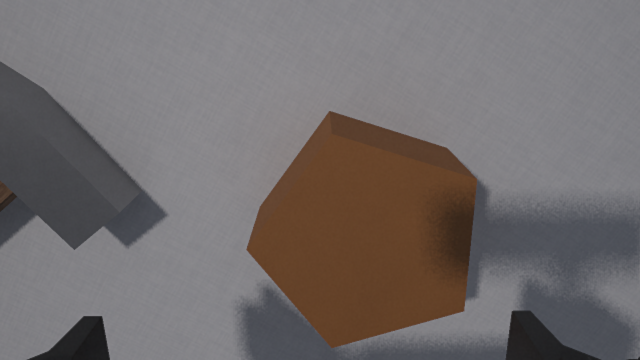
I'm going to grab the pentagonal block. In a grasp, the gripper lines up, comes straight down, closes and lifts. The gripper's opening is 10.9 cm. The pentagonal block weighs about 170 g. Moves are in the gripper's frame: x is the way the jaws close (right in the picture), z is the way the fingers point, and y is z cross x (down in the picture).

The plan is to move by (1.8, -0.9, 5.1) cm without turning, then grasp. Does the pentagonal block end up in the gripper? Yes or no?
Yes

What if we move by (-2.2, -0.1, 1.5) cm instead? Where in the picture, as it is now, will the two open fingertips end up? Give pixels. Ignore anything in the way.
(56, 318) and (417, 313)

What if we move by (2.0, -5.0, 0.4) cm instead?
(164, 174) and (603, 168)
